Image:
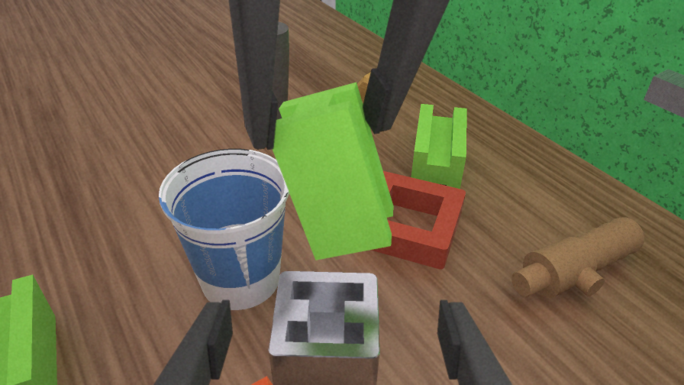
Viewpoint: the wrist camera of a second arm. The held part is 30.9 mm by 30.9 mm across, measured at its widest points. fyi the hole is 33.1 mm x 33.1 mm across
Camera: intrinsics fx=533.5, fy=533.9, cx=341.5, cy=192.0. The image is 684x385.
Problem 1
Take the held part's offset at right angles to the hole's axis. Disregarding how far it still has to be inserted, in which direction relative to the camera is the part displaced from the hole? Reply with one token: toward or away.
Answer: away
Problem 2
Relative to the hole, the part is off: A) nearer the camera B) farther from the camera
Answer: B
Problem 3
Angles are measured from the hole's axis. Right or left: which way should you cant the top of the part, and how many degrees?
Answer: Right, 17.8 degrees
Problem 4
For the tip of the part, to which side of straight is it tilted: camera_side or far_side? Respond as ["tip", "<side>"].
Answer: ["tip", "camera_side"]
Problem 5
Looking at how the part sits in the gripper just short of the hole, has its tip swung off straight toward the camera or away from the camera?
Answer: Its tip has swung 13.6° toward the camera.
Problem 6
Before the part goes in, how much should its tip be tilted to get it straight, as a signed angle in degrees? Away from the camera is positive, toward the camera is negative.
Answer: +13.6°
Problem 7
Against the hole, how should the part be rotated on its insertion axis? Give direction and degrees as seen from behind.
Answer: Anticlockwise 3.5°
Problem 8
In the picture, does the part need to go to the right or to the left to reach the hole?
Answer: It needs to go to the left.
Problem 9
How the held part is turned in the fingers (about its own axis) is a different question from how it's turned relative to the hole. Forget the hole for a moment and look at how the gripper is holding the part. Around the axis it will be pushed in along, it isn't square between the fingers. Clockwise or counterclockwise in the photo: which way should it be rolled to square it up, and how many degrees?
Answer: counterclockwise, 32.2 degrees
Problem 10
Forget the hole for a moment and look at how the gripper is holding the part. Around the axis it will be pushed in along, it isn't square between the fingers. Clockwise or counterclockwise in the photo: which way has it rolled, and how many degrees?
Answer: clockwise, 32.2 degrees
